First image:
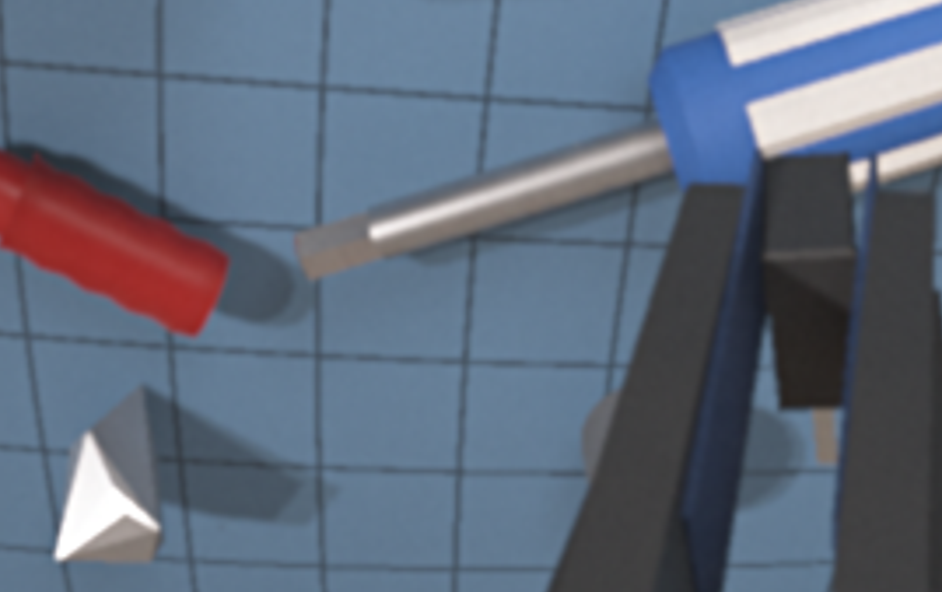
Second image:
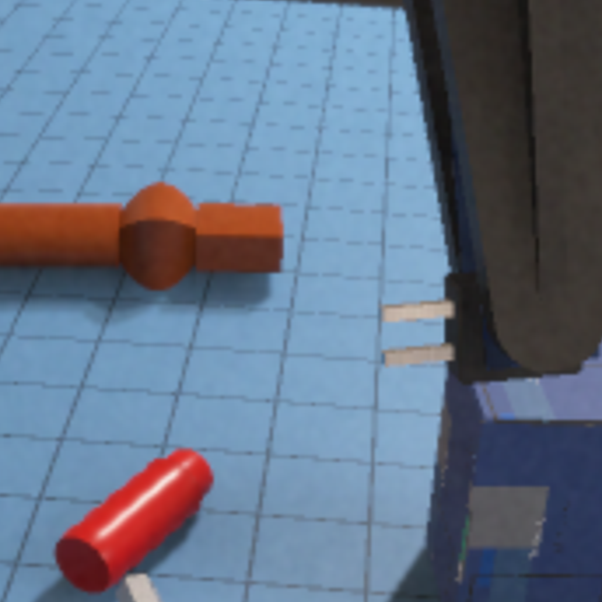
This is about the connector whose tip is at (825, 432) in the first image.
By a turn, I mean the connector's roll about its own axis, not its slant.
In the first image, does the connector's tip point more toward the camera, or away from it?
Away
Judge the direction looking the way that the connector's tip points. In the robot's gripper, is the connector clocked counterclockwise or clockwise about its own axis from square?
Counterclockwise
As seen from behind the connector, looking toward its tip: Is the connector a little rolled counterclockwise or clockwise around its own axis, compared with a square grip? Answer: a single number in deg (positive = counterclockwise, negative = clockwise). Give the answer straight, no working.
7
